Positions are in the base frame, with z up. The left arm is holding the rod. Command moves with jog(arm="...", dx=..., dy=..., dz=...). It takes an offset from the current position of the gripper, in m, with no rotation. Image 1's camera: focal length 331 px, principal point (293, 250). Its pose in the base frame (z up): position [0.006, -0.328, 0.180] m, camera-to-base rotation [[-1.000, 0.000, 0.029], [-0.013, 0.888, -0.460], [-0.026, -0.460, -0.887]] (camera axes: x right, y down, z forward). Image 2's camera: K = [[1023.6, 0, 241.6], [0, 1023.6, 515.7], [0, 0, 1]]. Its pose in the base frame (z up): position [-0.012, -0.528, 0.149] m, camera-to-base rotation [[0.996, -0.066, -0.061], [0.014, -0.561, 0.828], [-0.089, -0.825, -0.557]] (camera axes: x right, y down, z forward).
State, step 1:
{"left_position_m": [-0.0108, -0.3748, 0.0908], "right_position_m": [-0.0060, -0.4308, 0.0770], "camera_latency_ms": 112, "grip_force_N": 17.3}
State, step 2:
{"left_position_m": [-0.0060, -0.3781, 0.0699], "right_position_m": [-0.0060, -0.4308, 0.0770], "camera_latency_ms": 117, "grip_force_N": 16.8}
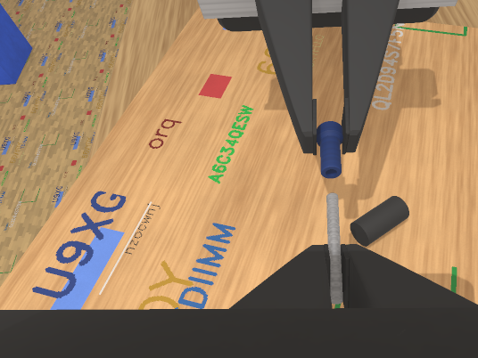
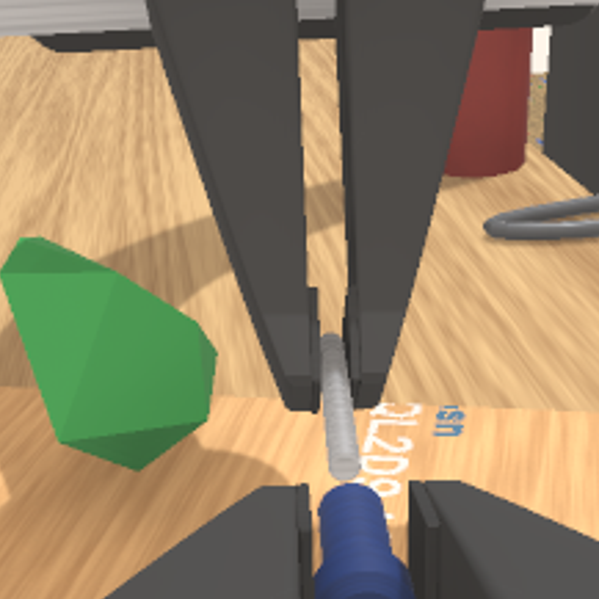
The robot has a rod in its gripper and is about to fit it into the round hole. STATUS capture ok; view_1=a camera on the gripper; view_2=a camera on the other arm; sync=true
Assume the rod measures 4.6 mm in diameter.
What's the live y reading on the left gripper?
-0.3781
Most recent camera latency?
117 ms
